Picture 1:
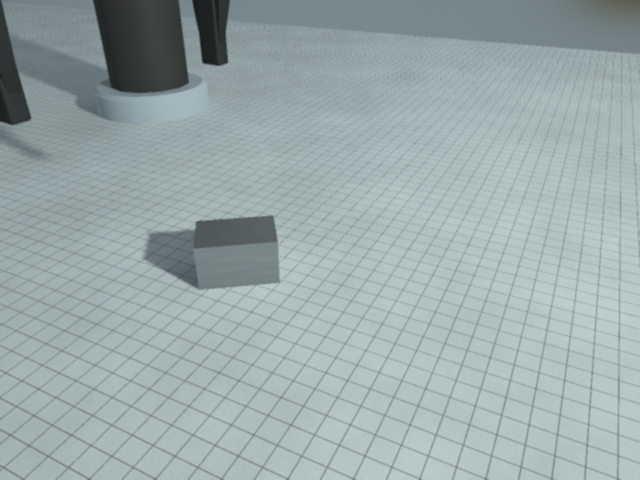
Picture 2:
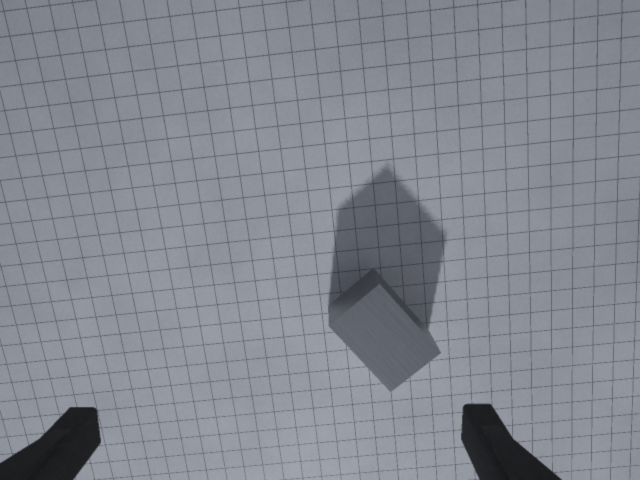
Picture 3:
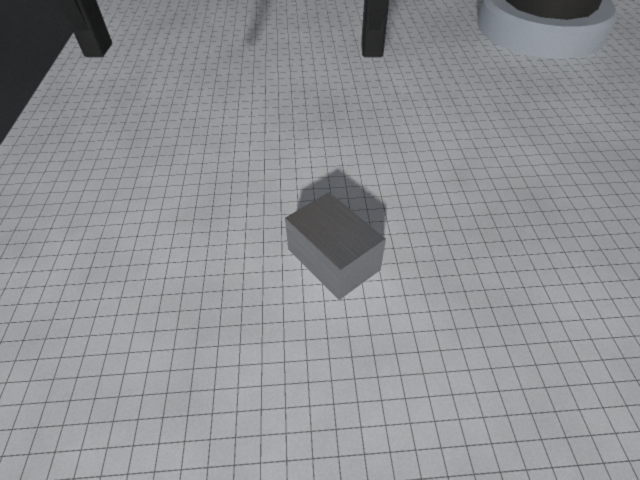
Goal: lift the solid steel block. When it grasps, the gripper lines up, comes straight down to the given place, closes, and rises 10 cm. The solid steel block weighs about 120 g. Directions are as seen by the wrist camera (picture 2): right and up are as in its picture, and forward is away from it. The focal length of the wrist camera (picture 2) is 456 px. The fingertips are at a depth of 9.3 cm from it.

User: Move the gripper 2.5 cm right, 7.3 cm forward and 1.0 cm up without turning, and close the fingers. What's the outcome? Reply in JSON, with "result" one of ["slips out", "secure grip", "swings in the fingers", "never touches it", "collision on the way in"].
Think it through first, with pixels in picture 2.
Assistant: Open fingertips: (265, 316) and (468, 314)
Their height above the table: 1.1 cm
Way in: clear.
The fingers overlap it by 0.9 cm from their tips.
Width at the pads: 3.2 cm
Once gripped, the pads press on it about 10° from head-on.
Weight: about 120 g
Center of mass: (381, 327), 0.7 cm horizontally from the middle of where it's gripped
The pads can hold that.
Answer: {"result": "secure grip"}

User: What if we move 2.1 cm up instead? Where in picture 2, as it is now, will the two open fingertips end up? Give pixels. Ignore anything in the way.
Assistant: (100, 322) and (461, 318)

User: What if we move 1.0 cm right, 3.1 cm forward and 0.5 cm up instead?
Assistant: (191, 361) and (462, 358)
